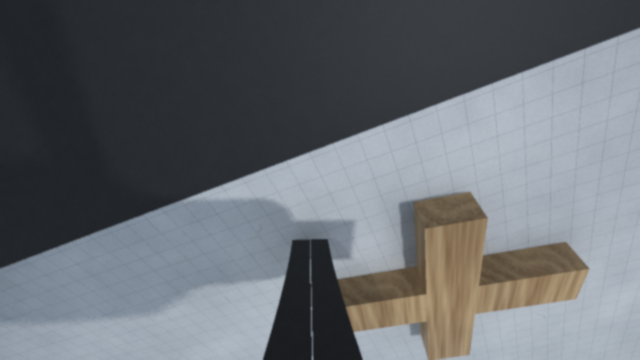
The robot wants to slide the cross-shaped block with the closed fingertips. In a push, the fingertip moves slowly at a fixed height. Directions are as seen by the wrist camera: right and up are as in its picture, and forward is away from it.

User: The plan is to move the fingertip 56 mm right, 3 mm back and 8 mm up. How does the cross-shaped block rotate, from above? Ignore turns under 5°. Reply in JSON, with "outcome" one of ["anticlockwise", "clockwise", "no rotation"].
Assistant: {"outcome": "clockwise"}

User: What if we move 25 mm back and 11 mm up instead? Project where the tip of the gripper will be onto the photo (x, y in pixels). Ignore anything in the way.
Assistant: (308, 226)

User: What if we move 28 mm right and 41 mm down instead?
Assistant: (377, 346)

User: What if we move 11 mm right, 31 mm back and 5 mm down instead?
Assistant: (343, 281)

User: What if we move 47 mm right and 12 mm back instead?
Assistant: (436, 251)

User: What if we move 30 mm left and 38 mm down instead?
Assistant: (236, 339)
